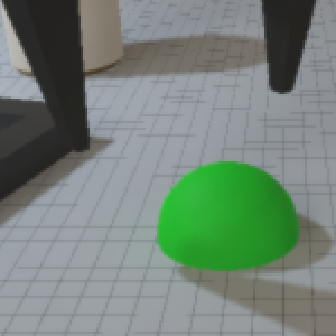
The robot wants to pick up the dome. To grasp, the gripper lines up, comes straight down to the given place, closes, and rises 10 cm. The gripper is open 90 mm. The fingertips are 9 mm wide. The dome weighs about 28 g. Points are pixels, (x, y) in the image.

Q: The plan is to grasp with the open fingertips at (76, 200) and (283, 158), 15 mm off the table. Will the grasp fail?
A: Yes
